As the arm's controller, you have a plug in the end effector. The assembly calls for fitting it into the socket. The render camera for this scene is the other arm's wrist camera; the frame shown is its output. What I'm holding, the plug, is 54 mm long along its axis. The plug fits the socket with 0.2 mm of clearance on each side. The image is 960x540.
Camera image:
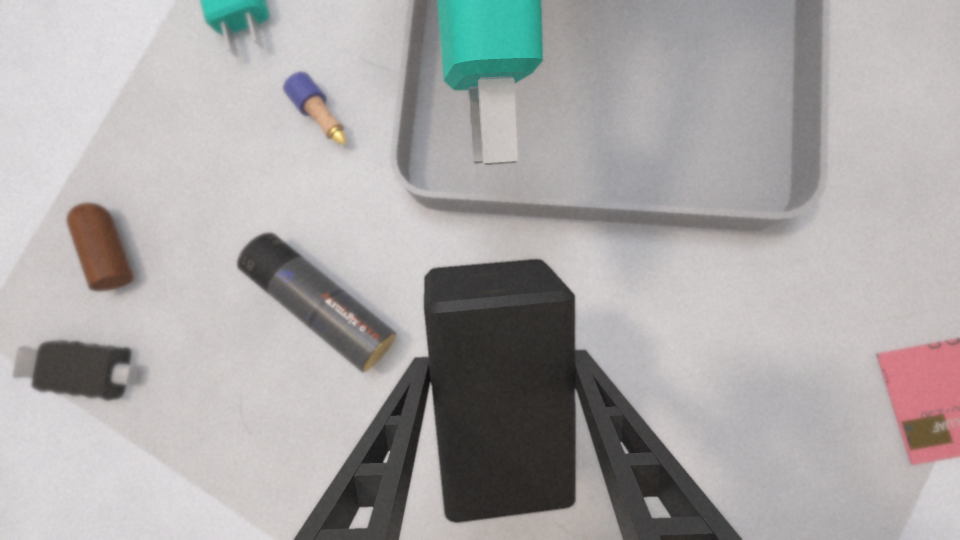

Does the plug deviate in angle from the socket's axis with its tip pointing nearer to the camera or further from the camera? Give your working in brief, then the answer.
If it were straight, the plug would be seen about 86° from end-on
It's seen about 88° from end-on
Its tail end leans 88 - 86 = 2° further from the camera, so its tip points nearer to the camera
So: nearer
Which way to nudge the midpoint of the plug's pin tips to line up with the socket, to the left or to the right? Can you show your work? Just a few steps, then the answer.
Tip at [493, 163], socket at [487, 282]
Gap along the axis ≈ 26.7 mm
Pushed straight in, it lands at [500, 291]
Its miss has a component of 12.8 px to the right
Scale that way ≈ 4.56 px/mm
Offset = 12.8 / 4.56 = 2.8 mm
So: left
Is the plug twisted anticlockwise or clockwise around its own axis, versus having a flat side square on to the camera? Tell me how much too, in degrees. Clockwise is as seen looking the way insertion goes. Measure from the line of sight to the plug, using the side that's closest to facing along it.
11° anticlockwise
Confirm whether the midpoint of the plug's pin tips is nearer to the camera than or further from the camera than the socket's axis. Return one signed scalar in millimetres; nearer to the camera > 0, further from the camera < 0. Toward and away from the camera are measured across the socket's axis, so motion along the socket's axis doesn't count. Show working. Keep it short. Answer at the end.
Tip at [493, 163], socket at [487, 282]
Gap along the axis ≈ 26.7 mm
Pushed straight in, it lands at [500, 291]
Its miss has a component of 9.2 px nearer to the camera
Scale that way ≈ 1.46 px/mm
Offset = 9.2 / 1.46 = 6.3 mm
So: +6.3
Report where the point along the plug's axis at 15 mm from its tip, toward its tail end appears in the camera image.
[489, 82]
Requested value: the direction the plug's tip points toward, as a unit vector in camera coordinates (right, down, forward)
[0.06, 0.97, 0.25]
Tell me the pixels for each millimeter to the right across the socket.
4.4
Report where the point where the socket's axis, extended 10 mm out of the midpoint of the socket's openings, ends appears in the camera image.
[484, 239]
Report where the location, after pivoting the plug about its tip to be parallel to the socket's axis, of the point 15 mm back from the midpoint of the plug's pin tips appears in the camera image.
[489, 82]
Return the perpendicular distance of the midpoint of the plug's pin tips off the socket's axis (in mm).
6.9
